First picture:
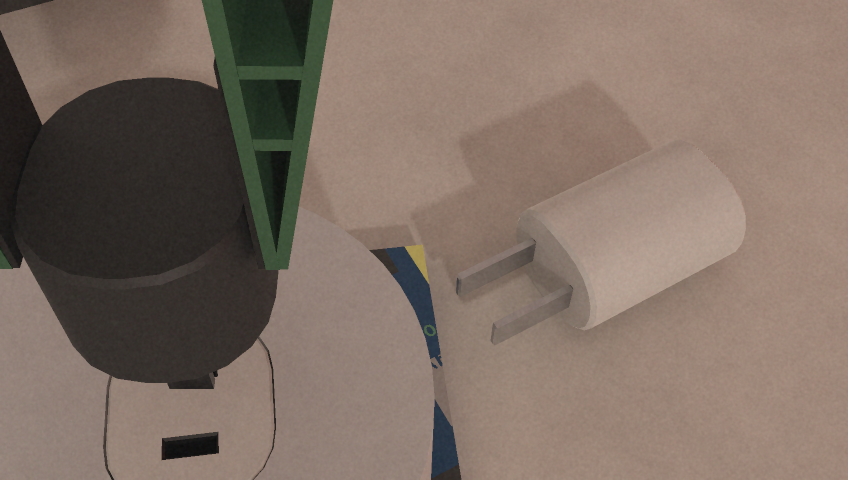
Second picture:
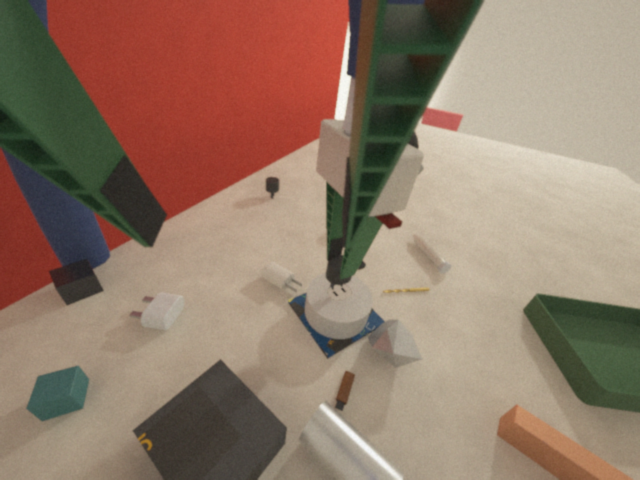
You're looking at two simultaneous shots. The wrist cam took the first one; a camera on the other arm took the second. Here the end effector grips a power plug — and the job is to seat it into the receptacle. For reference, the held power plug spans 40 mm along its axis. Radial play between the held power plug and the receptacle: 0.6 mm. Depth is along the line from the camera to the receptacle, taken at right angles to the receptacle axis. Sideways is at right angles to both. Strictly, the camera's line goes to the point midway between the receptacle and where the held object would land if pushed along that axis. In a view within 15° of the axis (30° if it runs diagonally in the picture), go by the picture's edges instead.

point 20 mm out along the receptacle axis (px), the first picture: [163, 339]
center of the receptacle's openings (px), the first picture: [190, 406]
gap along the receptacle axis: 8.9 mm
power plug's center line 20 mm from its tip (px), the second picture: [338, 275]
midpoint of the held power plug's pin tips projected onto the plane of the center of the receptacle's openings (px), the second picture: [335, 291]
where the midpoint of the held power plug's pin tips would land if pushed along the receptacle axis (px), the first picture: [208, 375]
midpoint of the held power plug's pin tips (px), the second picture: [336, 286]
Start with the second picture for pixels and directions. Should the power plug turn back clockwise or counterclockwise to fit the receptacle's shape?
counterclockwise
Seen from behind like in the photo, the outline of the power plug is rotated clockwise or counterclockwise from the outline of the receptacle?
clockwise
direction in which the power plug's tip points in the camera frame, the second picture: [-0.13, 0.79, 0.59]
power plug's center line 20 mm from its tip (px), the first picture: [172, 270]
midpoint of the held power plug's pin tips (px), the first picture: [198, 346]
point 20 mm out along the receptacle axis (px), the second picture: [342, 280]
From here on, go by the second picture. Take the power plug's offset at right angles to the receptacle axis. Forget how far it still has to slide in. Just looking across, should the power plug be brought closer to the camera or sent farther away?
farther away
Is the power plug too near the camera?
Yes
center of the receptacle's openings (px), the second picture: [339, 291]
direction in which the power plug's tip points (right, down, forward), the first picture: [-0.01, 0.59, 0.81]
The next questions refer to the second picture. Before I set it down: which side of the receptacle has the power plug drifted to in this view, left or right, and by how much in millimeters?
Left, 5.5 millimeters
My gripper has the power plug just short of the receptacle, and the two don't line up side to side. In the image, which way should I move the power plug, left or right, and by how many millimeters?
Right, 5.5 mm
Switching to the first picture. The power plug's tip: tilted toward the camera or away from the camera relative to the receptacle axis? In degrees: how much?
0.0°
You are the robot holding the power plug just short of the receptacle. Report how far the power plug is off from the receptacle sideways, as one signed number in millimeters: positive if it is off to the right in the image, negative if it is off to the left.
+4.2 mm
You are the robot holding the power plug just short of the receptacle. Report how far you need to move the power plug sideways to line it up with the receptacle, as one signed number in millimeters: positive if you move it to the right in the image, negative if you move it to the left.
-4.2 mm
